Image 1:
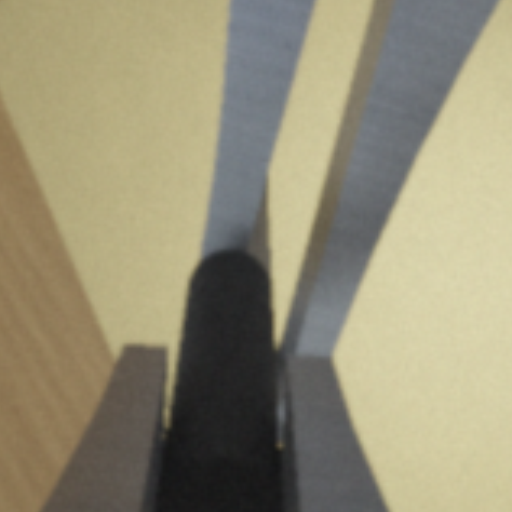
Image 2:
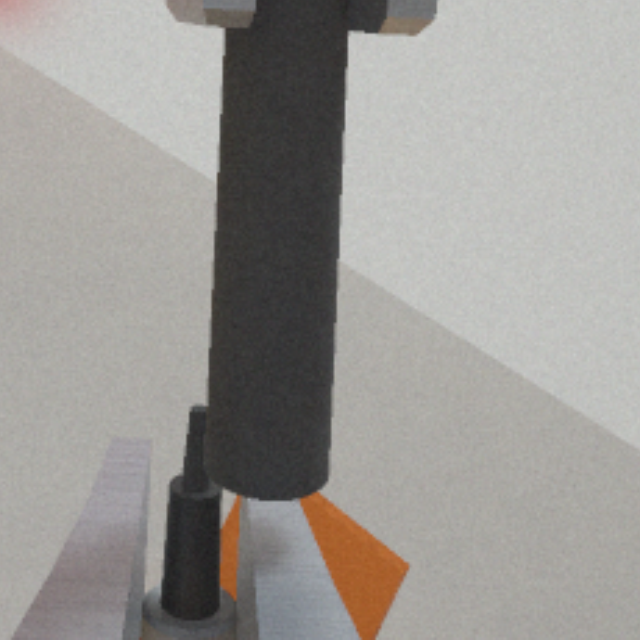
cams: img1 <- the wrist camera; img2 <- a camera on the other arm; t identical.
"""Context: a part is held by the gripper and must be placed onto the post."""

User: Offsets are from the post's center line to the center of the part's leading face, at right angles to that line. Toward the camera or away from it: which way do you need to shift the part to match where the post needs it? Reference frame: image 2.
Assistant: Away
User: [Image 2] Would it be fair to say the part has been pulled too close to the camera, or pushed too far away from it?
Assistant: pulled
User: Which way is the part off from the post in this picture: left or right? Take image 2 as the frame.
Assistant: right
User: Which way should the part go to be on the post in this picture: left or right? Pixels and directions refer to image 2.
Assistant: left
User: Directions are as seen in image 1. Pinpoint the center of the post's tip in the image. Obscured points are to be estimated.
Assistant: (240, 424)
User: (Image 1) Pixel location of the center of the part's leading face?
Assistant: (229, 291)
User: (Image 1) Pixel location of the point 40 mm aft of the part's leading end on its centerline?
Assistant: (222, 449)
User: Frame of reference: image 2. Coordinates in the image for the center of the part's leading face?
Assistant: (266, 471)
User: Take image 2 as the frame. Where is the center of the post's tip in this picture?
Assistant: (199, 408)
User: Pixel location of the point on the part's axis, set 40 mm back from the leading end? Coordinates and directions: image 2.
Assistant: (286, 26)
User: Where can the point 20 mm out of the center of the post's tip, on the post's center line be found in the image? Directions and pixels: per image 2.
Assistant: (208, 219)
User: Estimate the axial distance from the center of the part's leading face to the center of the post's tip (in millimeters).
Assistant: 1.5 mm
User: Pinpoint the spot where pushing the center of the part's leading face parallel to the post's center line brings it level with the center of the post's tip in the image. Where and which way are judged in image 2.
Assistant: (265, 488)
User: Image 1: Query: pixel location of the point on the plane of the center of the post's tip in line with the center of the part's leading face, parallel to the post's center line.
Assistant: (230, 287)
